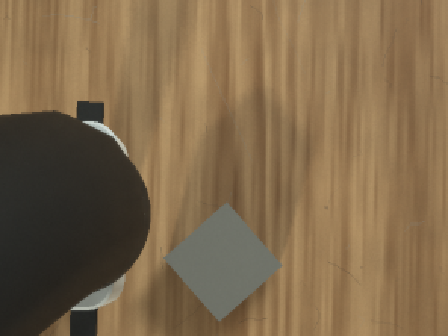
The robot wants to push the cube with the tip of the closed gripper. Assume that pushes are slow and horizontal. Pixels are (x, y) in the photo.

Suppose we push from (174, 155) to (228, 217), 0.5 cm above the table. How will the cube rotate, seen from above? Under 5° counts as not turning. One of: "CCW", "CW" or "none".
CW
